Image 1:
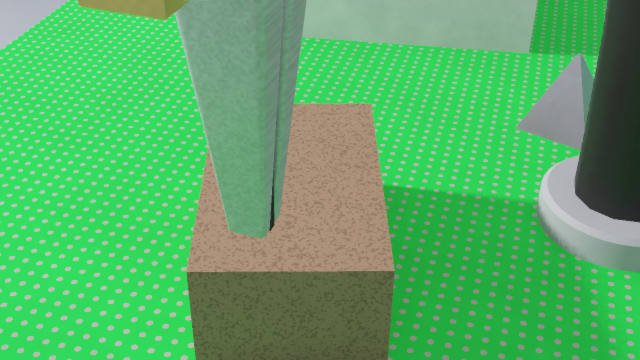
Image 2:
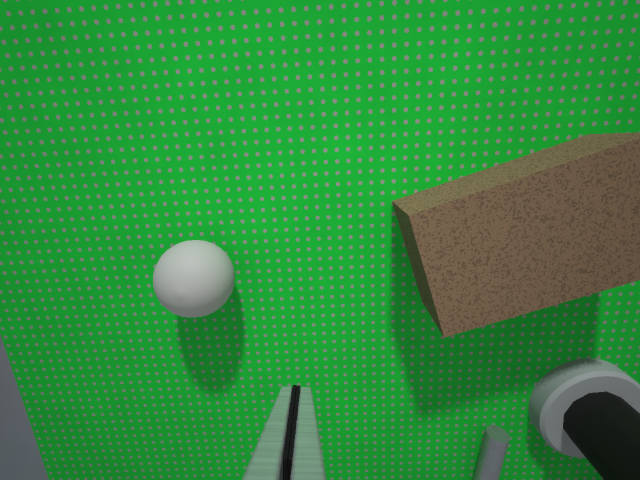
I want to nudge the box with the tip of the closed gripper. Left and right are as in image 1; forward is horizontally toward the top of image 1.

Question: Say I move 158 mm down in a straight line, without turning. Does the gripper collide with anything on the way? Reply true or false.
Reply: true
